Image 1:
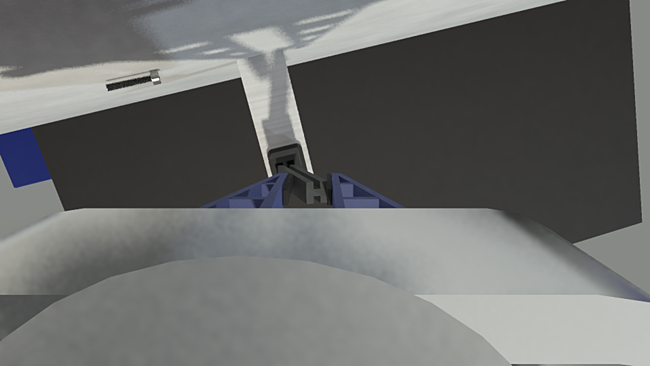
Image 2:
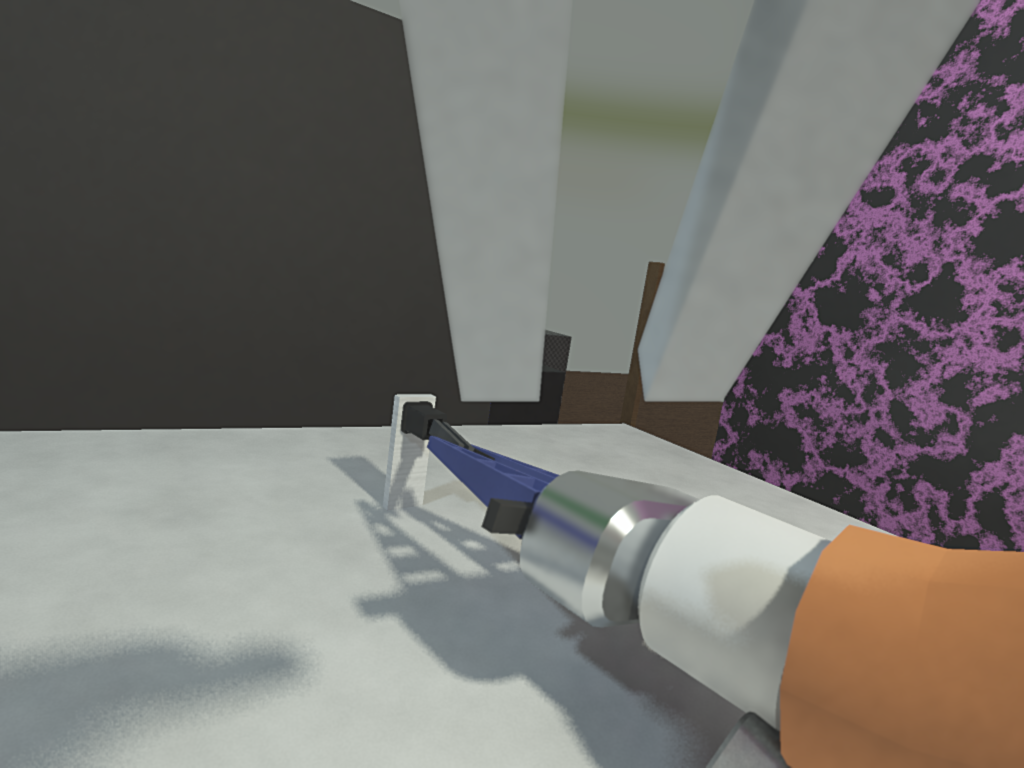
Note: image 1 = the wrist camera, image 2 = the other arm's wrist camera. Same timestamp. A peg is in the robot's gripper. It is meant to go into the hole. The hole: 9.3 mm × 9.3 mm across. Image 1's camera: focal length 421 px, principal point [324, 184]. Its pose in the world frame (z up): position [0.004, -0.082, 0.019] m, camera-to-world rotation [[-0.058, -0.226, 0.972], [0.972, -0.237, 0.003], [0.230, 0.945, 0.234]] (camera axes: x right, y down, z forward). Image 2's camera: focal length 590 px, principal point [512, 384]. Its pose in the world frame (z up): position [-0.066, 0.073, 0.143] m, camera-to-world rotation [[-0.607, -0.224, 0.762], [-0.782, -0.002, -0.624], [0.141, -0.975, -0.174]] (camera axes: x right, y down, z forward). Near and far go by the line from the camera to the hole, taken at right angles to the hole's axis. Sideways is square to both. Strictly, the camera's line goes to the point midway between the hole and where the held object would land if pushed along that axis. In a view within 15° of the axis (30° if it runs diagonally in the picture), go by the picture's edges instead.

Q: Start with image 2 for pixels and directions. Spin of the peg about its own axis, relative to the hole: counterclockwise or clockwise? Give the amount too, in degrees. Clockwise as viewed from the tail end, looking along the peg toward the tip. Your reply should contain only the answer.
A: 13° clockwise
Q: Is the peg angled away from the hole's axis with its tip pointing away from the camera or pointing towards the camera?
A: Away
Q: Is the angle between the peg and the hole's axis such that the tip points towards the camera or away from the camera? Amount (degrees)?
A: 15° away
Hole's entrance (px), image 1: [286, 170]
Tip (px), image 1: [286, 173]
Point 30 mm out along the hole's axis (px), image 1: [284, 185]
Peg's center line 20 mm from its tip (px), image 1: [297, 180]
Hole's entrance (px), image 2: [434, 427]
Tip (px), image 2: [438, 427]
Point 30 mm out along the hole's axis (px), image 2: [464, 443]
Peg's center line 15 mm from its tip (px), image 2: [445, 435]
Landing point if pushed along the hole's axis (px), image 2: [434, 426]
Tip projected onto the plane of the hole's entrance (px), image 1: [286, 172]
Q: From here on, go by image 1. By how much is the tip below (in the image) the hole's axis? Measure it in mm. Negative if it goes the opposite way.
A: 0.6
